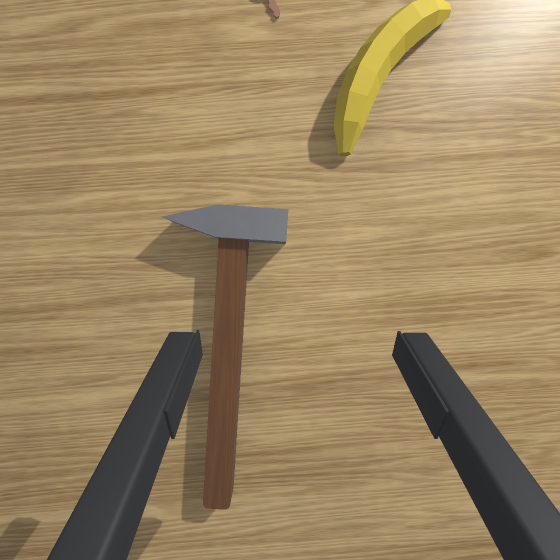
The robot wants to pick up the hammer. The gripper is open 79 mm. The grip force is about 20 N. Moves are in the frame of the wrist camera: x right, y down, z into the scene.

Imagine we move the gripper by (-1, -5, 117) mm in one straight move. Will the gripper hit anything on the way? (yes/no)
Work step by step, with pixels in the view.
Path of the gripper's tip: (298, 342) to (287, 305)
Height above the table: 121 mm to 4 mm
After 101 mm, a finger hits the hammer at (235, 315).
Answer: yes

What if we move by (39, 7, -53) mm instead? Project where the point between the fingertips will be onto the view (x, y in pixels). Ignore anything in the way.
(487, 425)

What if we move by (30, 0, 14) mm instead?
(361, 336)
